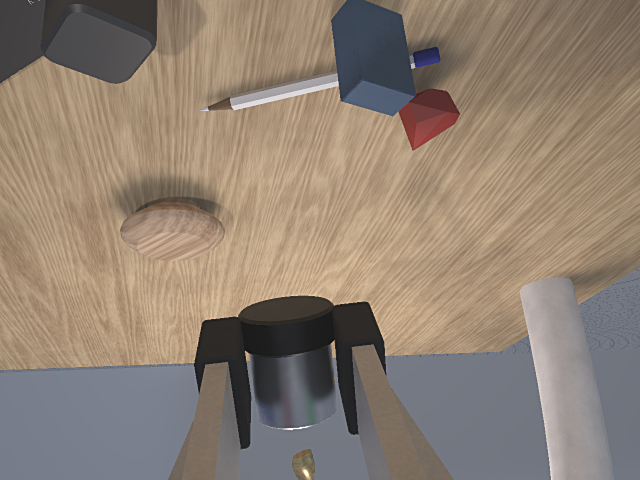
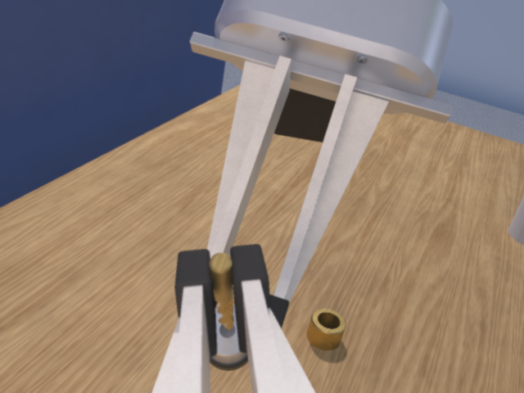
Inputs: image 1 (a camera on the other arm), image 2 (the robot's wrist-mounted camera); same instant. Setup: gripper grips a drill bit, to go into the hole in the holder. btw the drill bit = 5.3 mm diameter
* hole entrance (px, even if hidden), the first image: [297, 411]
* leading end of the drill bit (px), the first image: [302, 453]
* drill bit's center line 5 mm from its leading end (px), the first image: [304, 473]
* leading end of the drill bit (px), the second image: [226, 323]
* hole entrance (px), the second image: [227, 329]
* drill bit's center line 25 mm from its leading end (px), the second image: [224, 303]
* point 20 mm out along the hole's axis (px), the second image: [225, 316]
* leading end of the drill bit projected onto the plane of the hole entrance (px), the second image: [227, 329]
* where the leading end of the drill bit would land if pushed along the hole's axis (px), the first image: [297, 411]

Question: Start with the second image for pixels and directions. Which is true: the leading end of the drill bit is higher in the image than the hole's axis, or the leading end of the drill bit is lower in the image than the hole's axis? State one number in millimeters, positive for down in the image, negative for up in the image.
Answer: 0
